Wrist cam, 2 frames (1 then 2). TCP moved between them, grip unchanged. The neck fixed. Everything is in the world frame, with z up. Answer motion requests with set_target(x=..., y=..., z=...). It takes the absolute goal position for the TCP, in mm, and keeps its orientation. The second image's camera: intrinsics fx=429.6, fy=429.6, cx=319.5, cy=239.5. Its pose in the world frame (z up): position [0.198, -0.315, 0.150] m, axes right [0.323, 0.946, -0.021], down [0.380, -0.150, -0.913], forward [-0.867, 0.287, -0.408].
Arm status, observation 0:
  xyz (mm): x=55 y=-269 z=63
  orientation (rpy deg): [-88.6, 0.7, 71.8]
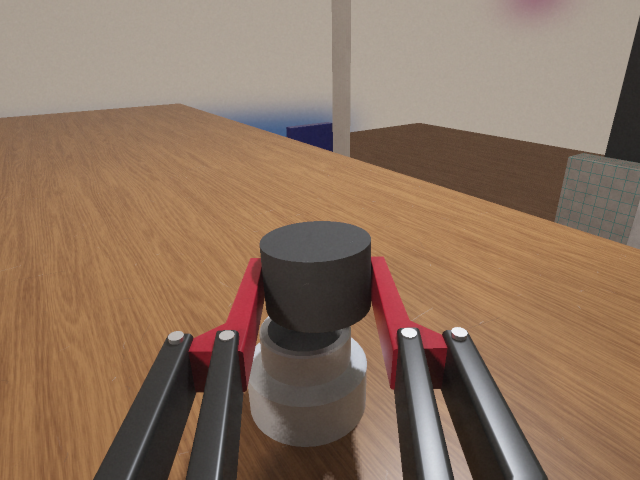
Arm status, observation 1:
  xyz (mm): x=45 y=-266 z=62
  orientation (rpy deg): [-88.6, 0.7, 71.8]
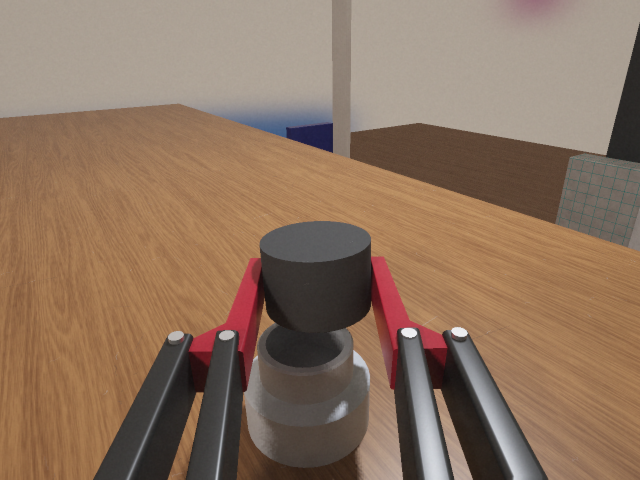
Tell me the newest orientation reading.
[-88.6, 0.7, 71.8]
